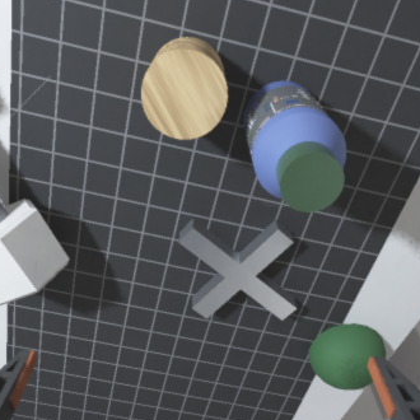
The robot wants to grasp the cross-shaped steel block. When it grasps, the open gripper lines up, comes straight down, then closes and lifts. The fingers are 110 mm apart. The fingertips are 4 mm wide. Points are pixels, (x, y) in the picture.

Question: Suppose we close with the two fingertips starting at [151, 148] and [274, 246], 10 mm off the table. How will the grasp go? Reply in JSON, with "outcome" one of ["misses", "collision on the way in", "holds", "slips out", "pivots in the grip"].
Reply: {"outcome": "collision on the way in"}
